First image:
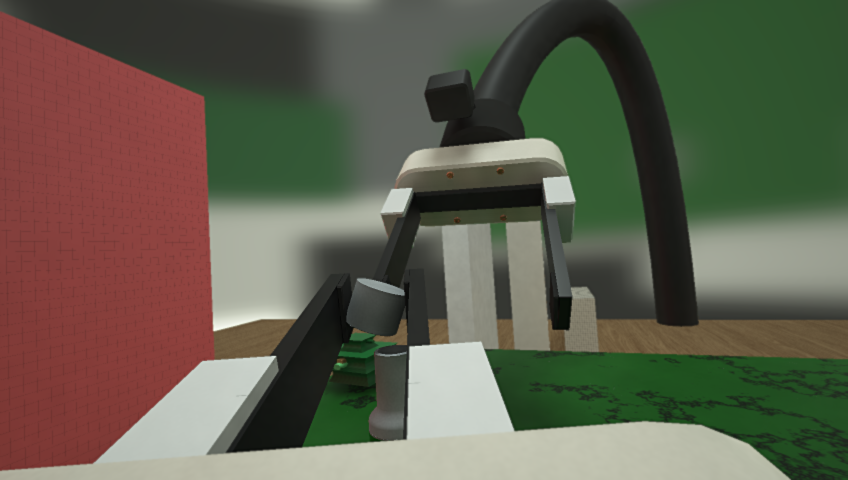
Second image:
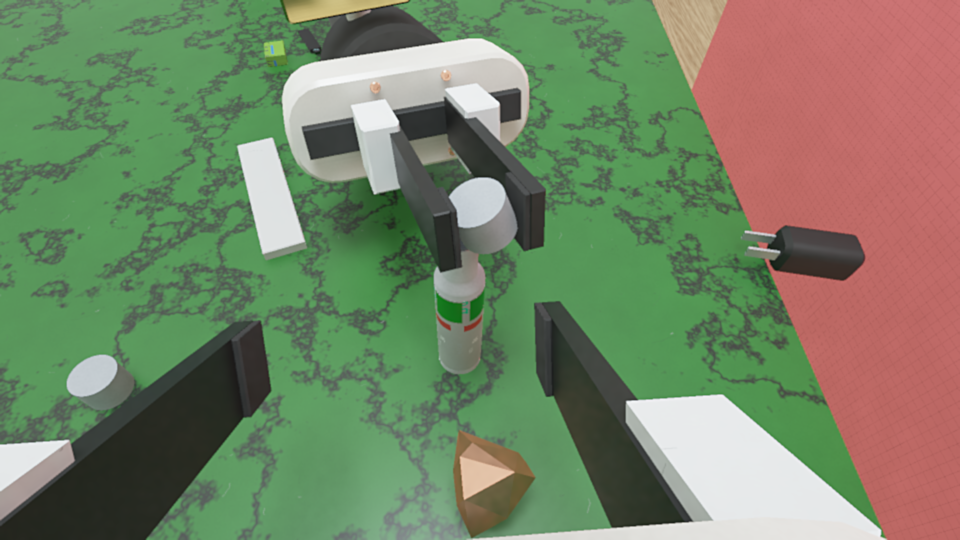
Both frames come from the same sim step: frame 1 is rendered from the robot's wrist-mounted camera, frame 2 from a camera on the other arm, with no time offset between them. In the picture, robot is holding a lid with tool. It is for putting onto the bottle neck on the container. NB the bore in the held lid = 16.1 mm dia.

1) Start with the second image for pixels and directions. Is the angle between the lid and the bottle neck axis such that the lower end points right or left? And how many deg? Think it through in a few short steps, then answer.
Lower end at [489, 230]
10 mm back along its center line: [480, 212]
If it were straight, that would be at [490, 210]
The difference has a component of 10.2 px left
At about 2.95 px/mm, that's 10.2 / 2.95 = 3.5 mm
Its tail end leans asin(3.5 / 10) = 20° that way, so its lower end points right
Answer: Right, 20°
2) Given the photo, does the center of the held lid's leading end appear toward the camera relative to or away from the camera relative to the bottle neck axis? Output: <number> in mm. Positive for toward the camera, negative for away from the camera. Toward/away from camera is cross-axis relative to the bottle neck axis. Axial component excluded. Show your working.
The second image: lower end at [489, 230], bottle neck at [459, 237]
The first image: lower end at [371, 326], bottle neck at [393, 349]
Let g be the gap along the axis, d the offset away from the second image's camera, and s the offset to the right in the second image
s ≈ 10.8 mm
In the second image it looks 2.4 mm out along the axis: 0.67 g + 0.74 d - 0.03 s = 2.4
In the first image it looks 9.5 mm out along the axis: 0.97 g - 0.22 d + 0.11 s = 9.5
Solving: g = 7.8 mm, d = -3.4 mm
Answer: 3.4
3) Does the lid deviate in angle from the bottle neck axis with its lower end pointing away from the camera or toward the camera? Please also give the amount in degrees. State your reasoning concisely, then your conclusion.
Lower end at [489, 230]
10 mm back along its center line: [480, 212]
If it were straight, that would be at [490, 210]
The difference has a component of 1.8 px toward the camera
At about 2.1 px/mm, that's 1.8 / 2.1 = 0.9 mm
Its tail end leans asin(0.9 / 10) = 5° that way, so its lower end points away from the camera
Answer: Away, 5°
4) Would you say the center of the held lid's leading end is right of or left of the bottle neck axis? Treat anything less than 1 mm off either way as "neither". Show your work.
Lower end at [489, 230], bottle neck at [459, 237]
Gap along the axis ≈ 7.8 mm
Pushed straight on, it lands at [488, 244]
Its miss has a component of 29.2 px right
Scale that way ≈ 2.71 px/mm
Offset = 29.2 / 2.71 = 10.8 mm
Answer: Right
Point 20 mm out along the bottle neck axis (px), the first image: [390, 295]
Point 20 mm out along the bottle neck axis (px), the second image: [459, 197]
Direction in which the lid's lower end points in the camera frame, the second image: [0.33, 0.53, 0.78]
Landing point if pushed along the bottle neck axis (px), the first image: [372, 346]
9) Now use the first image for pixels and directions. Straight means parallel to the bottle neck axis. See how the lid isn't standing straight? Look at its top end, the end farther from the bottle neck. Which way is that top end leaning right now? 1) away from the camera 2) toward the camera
2
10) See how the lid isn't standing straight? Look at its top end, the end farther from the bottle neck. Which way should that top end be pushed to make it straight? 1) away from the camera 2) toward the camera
1
